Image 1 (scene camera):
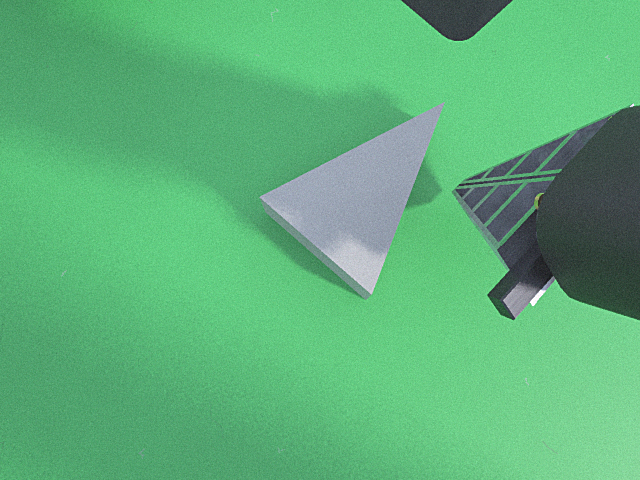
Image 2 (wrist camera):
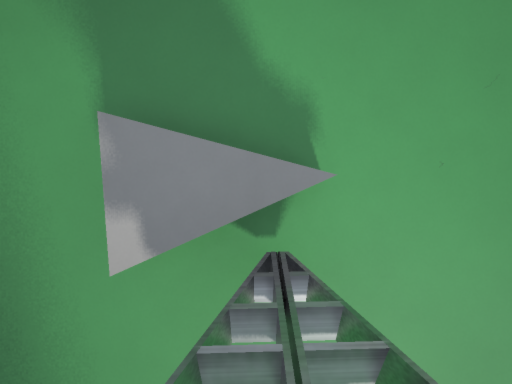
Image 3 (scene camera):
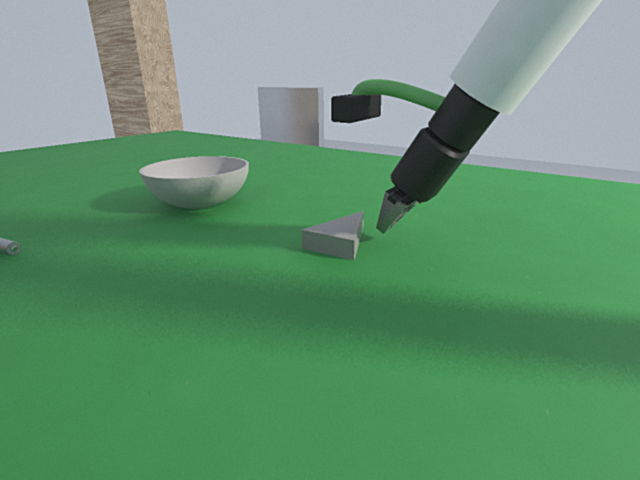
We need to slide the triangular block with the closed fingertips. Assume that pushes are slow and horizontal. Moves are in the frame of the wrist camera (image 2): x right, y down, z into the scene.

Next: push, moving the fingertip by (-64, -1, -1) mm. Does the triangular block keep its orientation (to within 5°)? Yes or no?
No

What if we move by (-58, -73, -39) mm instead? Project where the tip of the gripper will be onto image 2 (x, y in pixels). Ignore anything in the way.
(64, 15)
